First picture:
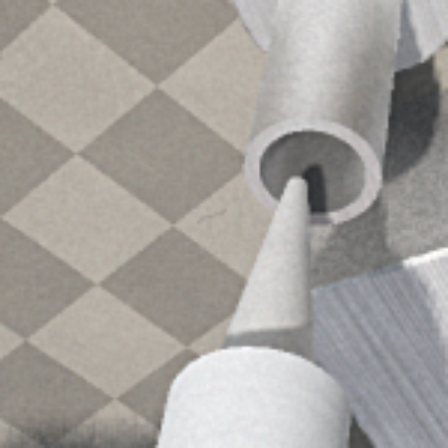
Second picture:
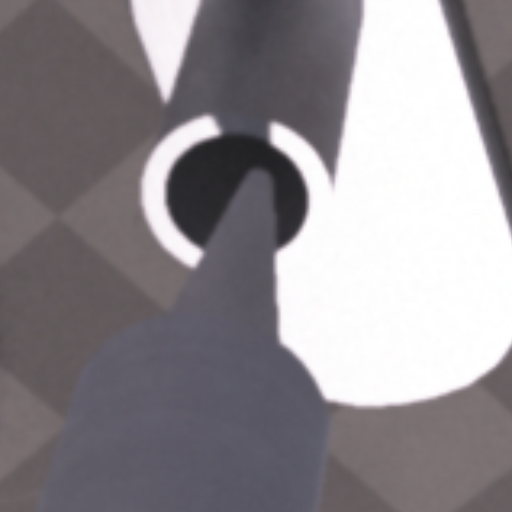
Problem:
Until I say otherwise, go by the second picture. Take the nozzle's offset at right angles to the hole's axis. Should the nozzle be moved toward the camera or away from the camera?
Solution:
away from the camera
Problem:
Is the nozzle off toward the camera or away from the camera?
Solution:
toward the camera
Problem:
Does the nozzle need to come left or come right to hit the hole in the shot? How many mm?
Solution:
Left, 1 mm
